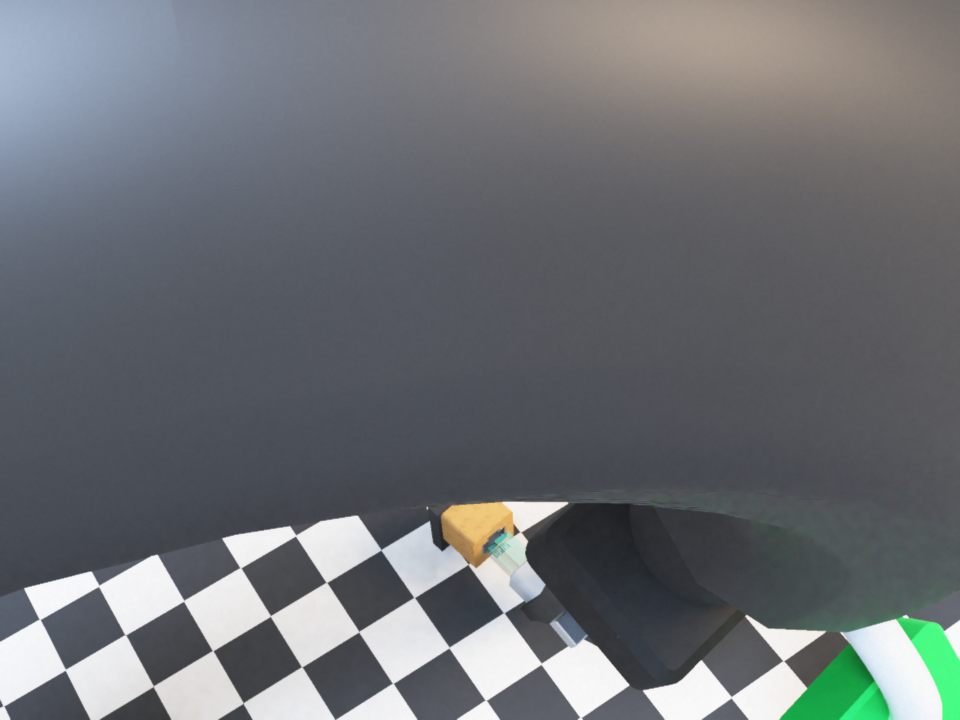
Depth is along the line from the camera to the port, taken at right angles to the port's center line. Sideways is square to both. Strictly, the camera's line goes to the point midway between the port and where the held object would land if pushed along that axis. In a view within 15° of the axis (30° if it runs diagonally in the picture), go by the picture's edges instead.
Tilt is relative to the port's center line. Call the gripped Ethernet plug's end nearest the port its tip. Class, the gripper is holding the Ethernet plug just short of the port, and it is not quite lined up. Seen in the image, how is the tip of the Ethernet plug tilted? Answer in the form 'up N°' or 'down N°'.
up 2°

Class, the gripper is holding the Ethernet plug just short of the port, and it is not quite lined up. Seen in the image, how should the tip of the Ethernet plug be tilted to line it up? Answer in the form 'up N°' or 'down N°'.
down 2°

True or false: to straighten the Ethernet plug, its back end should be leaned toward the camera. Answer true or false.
true

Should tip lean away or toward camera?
away

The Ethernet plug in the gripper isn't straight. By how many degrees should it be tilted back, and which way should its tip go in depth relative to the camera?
6°, tip away from the camera
